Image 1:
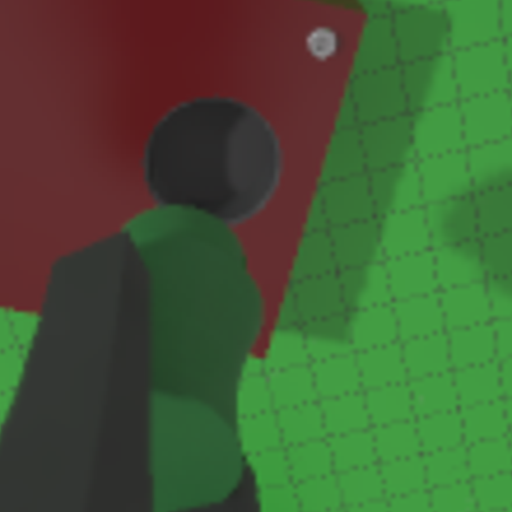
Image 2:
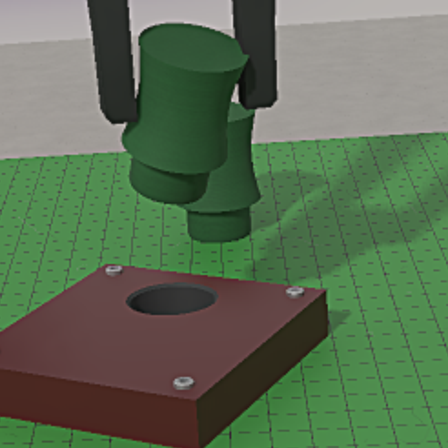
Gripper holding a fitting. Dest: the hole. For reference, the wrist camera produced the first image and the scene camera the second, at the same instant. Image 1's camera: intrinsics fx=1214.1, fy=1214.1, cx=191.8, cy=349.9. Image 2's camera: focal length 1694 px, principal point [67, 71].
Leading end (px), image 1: [181, 255]
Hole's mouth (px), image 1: [212, 164]
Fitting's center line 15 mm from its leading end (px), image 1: [164, 331]
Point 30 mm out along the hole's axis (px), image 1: [219, 240]
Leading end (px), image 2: [167, 185]
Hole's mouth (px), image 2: [171, 298]
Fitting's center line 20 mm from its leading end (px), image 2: [181, 108]
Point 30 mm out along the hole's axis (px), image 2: [162, 176]
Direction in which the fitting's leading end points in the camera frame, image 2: [-0.14, 0.89, 0.44]
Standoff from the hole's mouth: 29.6 mm
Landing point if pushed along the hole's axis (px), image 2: [176, 306]
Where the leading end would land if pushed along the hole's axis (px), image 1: [179, 179]

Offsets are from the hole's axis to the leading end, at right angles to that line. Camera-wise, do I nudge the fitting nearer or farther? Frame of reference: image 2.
farther

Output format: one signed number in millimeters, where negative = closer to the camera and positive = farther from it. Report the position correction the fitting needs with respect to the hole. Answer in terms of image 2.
5.7

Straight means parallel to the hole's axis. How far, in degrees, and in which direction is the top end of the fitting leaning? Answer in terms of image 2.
13° to the right

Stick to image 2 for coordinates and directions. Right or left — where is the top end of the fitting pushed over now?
It is pushed over to the right.

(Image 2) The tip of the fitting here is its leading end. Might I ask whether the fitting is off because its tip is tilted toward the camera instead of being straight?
No

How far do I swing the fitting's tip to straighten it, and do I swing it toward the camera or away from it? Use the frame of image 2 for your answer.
13°, toward the camera
